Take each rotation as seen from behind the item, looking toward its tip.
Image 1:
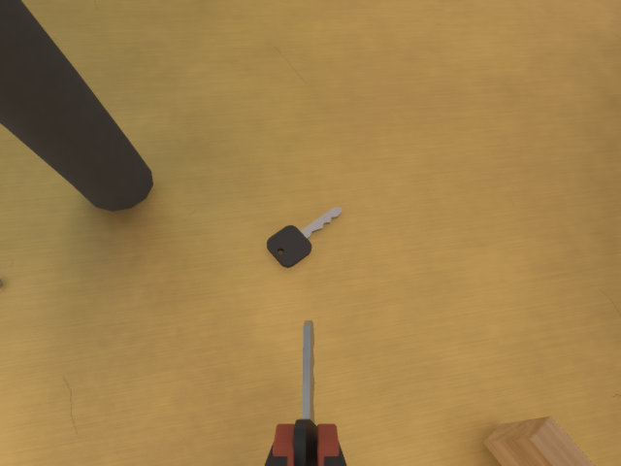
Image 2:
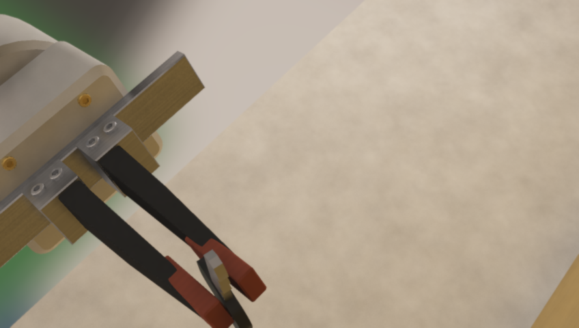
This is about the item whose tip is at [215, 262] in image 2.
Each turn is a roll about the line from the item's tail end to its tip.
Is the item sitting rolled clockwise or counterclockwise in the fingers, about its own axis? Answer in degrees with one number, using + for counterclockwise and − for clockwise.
12
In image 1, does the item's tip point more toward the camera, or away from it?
Away
